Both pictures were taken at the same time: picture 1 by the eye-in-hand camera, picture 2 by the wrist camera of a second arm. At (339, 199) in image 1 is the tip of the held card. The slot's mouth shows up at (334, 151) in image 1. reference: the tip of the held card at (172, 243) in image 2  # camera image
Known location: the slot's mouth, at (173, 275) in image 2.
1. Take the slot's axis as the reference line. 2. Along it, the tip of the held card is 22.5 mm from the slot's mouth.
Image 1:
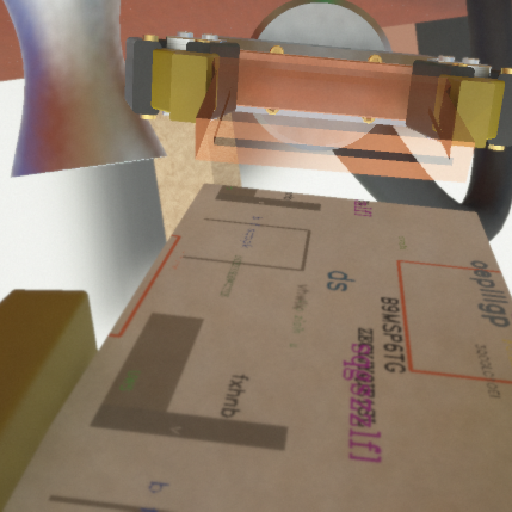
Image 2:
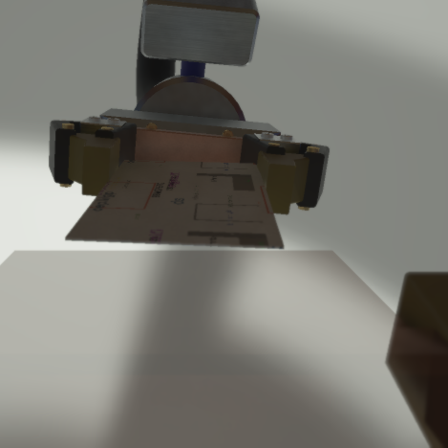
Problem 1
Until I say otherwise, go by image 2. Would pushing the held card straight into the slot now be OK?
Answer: No. Tilt the held card's tail end 5° left and 5° away from the camera, pivoting on its tip. Then guide it straight in.
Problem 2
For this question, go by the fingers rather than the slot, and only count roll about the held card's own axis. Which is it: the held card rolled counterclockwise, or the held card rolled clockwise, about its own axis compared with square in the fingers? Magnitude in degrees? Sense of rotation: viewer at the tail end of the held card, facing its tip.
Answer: 5° clockwise
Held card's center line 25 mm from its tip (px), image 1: (334, 258)
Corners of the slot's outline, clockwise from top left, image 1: (215, 136), (452, 157), (450, 165), (214, 145)
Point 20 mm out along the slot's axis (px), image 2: (173, 245)
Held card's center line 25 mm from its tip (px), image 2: (179, 210)
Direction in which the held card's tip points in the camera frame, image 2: [-0.08, 0.28, -0.96]
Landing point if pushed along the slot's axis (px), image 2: (172, 276)
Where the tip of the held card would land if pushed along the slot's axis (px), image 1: (335, 152)
